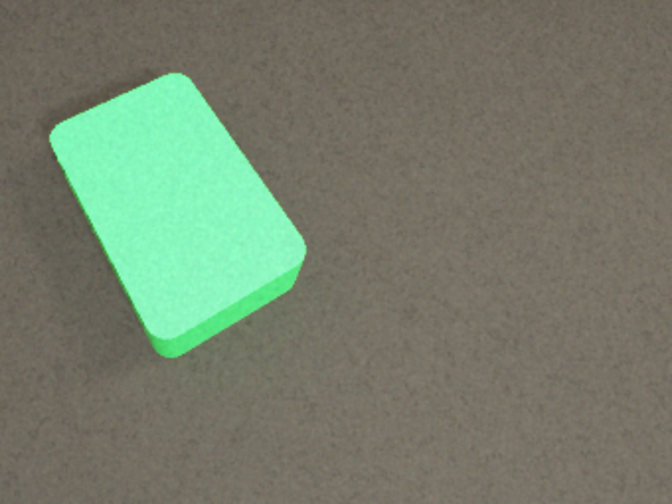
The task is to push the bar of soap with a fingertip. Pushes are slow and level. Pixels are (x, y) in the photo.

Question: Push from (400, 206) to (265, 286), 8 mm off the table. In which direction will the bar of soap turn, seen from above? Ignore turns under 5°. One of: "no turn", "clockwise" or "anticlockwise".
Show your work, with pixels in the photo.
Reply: In the photo, it goes mostly left.
The center of mass is at (172, 205). Projected to the push's height, it's at (173, 210).
The push's line passes below the center of mass.
Pushing left, below the center of mass, turns it clockwise.
Answer: clockwise
